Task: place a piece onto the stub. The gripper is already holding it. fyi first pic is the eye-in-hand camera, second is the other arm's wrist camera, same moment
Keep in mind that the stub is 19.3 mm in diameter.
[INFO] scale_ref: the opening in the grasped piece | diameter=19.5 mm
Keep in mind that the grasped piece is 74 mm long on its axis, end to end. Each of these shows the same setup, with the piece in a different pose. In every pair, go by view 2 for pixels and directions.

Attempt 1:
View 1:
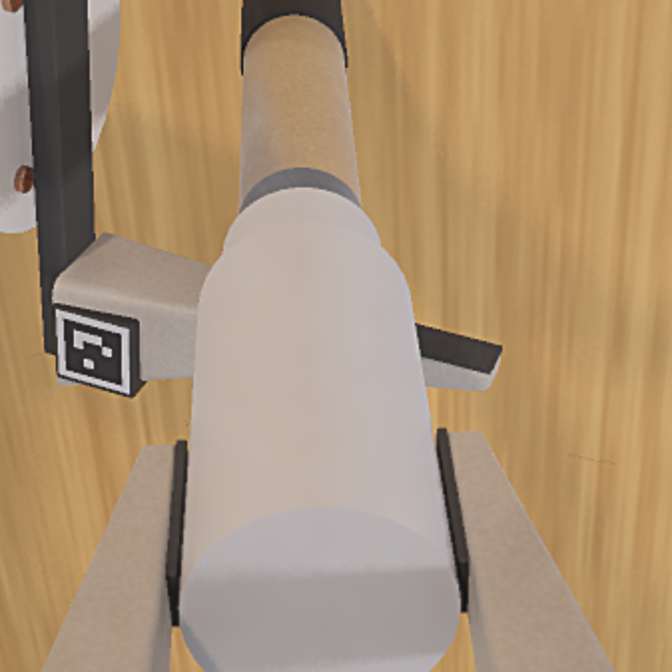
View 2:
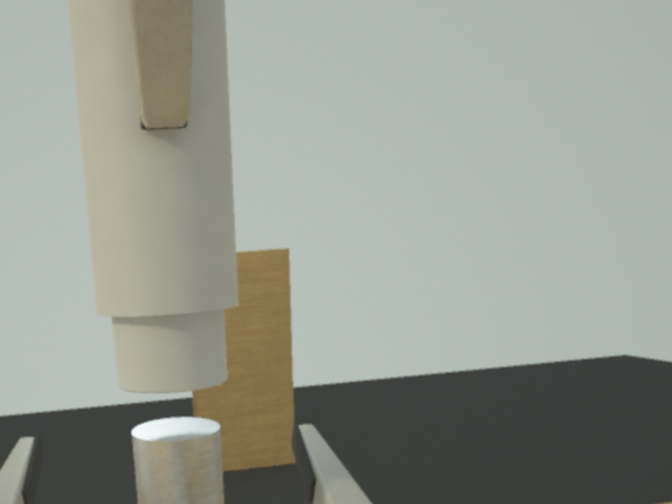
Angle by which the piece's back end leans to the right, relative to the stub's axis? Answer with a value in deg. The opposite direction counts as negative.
0
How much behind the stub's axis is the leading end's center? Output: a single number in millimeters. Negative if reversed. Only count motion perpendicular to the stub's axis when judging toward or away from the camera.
0
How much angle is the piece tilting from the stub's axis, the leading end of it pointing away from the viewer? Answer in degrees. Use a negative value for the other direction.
0
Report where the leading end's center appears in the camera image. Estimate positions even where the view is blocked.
(172, 382)
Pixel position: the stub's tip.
(175, 428)
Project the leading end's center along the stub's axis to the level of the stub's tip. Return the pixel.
(175, 428)
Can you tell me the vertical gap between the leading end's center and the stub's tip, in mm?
10 mm

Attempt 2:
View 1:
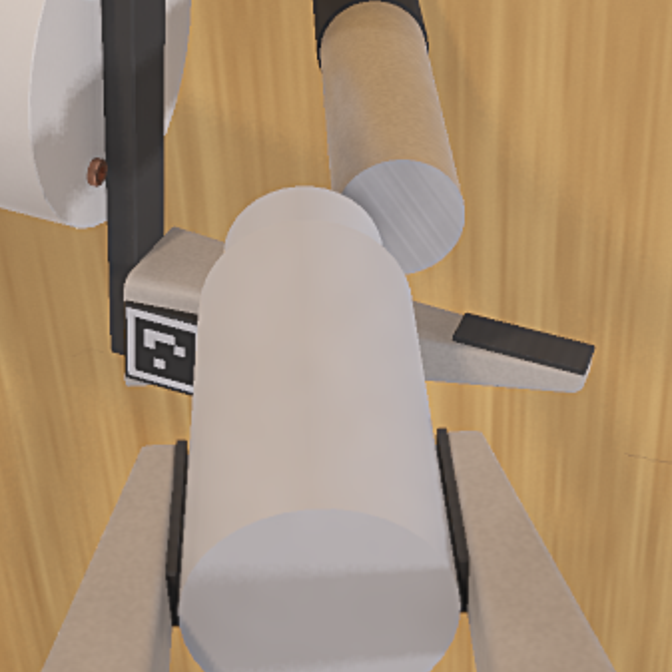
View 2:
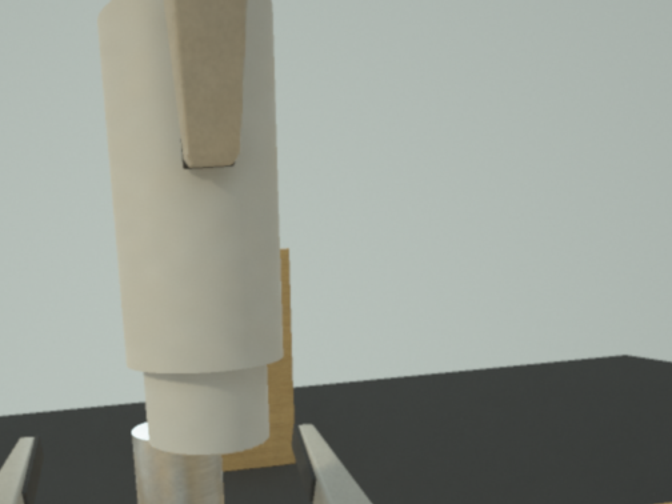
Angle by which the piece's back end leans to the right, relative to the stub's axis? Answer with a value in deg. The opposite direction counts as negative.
0
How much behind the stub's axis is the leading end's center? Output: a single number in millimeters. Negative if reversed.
-14
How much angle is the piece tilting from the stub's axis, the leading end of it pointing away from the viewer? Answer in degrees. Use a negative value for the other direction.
0
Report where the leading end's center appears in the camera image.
(208, 437)
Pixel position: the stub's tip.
(175, 428)
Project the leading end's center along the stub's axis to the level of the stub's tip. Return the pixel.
(209, 444)
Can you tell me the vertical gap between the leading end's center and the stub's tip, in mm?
1 mm
